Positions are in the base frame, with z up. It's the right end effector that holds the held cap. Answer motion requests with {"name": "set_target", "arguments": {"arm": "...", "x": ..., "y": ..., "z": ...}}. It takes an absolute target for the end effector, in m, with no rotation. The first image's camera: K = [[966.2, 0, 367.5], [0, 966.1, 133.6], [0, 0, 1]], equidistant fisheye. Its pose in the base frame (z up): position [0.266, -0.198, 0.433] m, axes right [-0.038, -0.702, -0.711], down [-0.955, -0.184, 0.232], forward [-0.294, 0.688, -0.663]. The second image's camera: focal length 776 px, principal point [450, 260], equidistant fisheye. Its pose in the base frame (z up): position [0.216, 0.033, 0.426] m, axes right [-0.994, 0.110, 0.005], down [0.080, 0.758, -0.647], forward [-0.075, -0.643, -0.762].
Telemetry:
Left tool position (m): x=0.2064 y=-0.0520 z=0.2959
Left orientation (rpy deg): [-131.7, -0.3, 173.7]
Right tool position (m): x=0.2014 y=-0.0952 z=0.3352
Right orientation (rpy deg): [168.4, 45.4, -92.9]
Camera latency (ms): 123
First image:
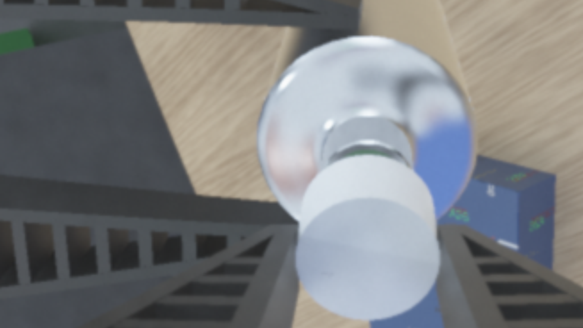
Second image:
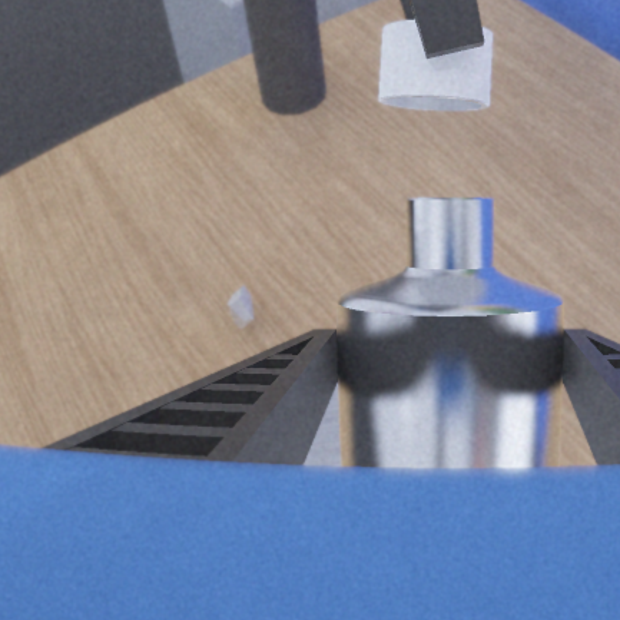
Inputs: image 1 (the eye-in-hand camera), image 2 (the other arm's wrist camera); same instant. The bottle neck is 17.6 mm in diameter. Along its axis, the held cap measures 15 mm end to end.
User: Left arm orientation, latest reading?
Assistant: [-131.7, -0.3, 173.7]
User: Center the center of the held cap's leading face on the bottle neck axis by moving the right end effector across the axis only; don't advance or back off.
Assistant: {"name": "set_target", "arguments": {"arm": "right", "x": 0.1982, "y": -0.0949, "z": 0.3352}}
